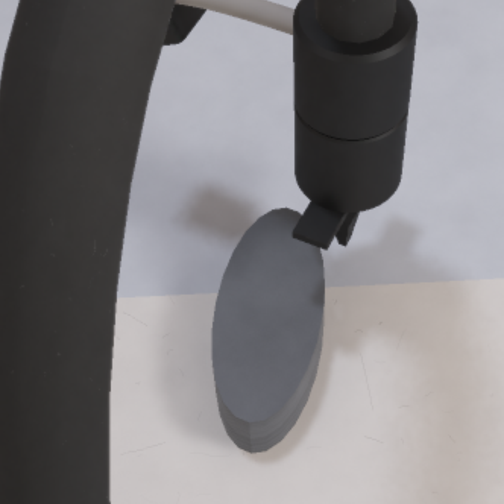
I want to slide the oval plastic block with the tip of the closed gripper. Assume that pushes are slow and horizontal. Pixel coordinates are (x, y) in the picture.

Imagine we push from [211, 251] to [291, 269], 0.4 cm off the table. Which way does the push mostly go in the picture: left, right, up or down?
right

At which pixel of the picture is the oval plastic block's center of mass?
[269, 325]

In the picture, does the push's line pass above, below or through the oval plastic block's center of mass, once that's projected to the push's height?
Above it

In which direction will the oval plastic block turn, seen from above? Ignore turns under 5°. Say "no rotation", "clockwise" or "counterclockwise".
clockwise
